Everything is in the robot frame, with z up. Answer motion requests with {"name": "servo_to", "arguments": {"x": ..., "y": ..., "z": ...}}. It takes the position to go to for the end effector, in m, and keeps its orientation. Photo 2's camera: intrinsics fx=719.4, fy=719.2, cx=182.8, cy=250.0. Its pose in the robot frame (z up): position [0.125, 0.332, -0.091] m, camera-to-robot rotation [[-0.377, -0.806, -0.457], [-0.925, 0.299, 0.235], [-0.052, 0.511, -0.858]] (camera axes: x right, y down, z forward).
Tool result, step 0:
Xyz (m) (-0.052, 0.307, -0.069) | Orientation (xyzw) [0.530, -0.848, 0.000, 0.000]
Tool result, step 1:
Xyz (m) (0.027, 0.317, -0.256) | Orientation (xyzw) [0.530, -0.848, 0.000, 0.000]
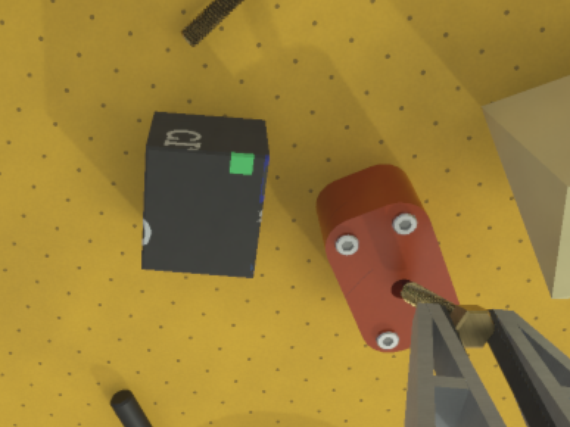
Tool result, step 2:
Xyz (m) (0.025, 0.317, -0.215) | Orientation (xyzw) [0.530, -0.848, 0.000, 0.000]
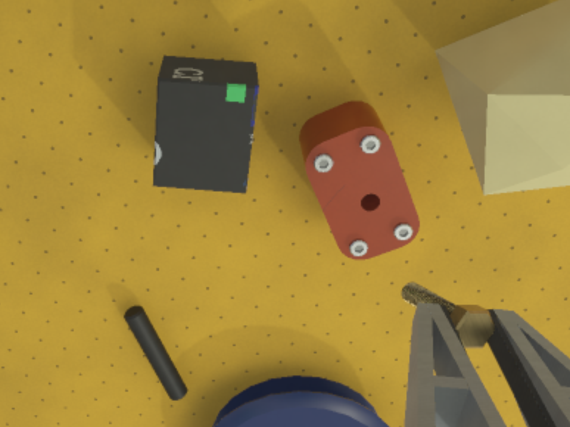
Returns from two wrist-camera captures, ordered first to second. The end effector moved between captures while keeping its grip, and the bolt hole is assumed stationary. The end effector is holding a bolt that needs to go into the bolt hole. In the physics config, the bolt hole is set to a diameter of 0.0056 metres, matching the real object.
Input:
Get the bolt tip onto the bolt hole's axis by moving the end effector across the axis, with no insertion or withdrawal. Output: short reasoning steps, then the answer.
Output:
Now at (0.025, 0.317, -0.215)
Move by (0.001, 0.001, 0.000)
x: 0.025 + 0.001 = 0.026
y: 0.317 + 0.001 = 0.318
z: -0.215 + 0.000 = -0.215
=> {"name": "servo_to", "arguments": {"x": 0.026, "y": 0.318, "z": -0.215}}

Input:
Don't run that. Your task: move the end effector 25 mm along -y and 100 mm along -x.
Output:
{"name": "servo_to", "arguments": {"x": -0.075, "y": 0.292, "z": -0.215}}
